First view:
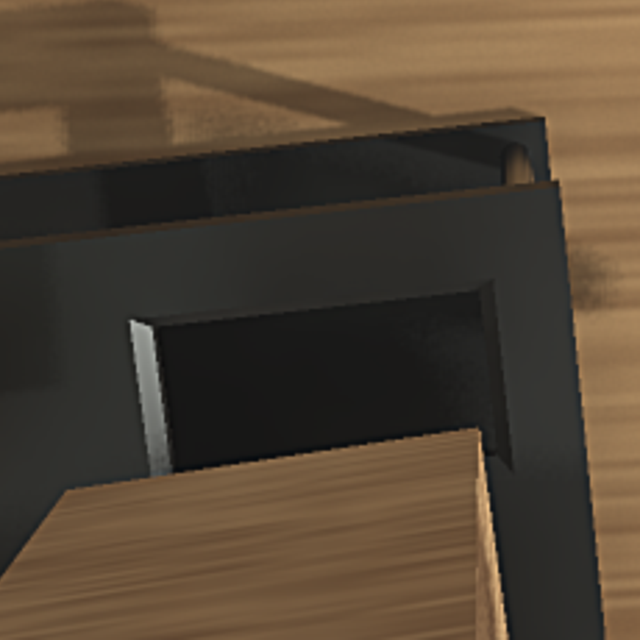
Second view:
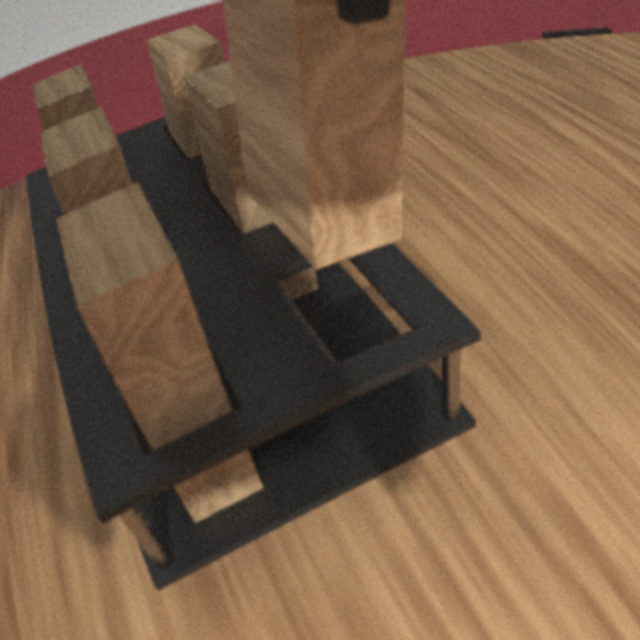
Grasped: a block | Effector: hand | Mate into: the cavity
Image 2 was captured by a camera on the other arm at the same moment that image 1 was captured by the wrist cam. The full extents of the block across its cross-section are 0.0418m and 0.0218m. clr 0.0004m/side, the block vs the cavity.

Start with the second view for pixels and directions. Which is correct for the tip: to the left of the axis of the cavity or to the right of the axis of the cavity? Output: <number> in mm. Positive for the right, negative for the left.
-2.1
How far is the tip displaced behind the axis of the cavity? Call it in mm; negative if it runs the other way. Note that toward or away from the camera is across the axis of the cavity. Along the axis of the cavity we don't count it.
-1.6
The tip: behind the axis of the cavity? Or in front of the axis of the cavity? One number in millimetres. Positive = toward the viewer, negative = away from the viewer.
1.6
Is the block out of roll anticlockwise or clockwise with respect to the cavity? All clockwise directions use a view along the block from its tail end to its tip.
anticlockwise
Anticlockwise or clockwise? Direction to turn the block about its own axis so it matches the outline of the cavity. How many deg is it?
2° clockwise
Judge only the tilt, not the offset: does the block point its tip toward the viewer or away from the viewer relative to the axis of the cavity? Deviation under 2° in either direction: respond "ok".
ok
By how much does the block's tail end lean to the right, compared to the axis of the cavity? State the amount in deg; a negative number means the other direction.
3
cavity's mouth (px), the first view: (324, 398)
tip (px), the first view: (289, 562)
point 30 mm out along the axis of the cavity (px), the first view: (275, 549)
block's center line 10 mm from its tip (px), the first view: (268, 629)
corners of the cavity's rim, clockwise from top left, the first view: (147, 332), (479, 295), (497, 462), (170, 500)
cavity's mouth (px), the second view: (339, 296)
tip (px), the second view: (319, 214)
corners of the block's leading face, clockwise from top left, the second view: (248, 194), (322, 170), (401, 239), (316, 269)
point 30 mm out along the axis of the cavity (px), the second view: (326, 204)
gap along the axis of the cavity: 28.6 mm
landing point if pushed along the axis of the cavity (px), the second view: (332, 301)
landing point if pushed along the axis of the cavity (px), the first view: (332, 416)
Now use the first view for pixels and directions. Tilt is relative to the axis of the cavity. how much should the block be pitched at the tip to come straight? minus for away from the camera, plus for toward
+3°
